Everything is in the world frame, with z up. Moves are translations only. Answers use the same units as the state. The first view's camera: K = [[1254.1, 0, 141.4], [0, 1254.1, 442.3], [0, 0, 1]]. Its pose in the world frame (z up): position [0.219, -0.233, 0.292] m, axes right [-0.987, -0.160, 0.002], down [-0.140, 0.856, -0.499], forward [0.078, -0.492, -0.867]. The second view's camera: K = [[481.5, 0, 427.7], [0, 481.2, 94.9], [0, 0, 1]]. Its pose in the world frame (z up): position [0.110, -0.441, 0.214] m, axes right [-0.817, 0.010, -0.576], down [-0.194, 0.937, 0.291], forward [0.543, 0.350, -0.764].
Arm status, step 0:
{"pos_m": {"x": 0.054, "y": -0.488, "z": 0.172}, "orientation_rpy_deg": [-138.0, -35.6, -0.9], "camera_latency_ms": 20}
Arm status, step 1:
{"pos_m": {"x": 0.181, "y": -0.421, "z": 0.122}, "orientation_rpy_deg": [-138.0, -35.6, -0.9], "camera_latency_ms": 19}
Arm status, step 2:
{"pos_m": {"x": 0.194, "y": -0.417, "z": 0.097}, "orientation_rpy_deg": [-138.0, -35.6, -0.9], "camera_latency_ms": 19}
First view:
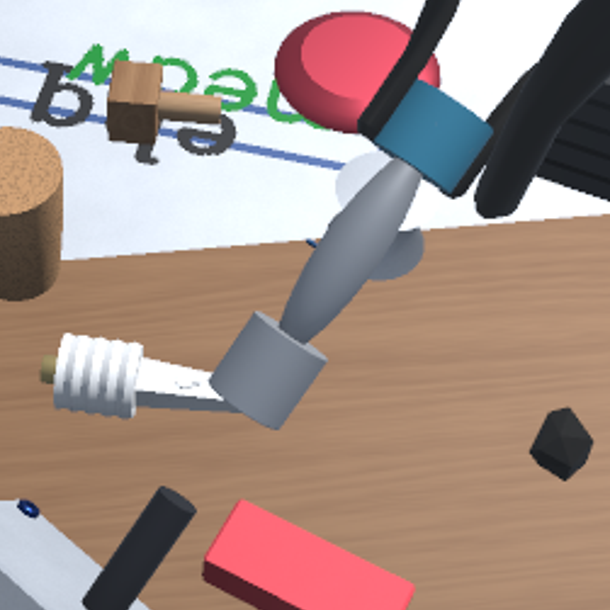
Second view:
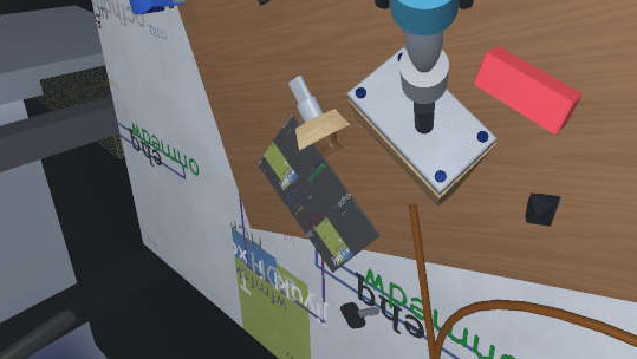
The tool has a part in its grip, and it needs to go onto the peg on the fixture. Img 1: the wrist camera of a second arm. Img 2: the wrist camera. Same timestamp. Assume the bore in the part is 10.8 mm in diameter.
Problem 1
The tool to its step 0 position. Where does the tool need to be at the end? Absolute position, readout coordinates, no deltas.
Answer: {"x": 0.054, "y": -0.488, "z": 0.172}

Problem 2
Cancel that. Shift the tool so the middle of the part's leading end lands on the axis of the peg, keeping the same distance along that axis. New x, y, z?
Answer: {"x": 0.194, "y": -0.417, "z": 0.097}

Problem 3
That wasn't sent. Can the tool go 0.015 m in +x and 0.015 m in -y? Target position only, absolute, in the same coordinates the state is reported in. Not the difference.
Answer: {"x": 0.209, "y": -0.432, "z": 0.097}
